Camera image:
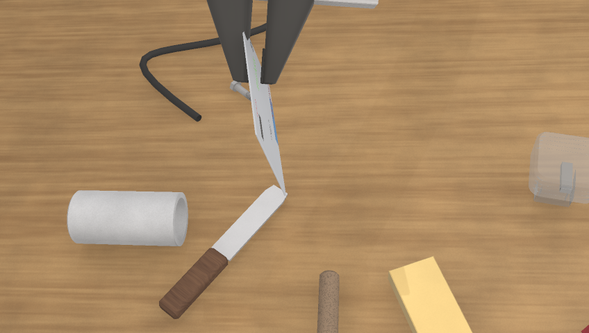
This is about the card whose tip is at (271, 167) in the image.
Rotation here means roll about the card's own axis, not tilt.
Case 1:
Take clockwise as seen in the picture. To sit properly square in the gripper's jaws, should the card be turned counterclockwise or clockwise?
Clockwise
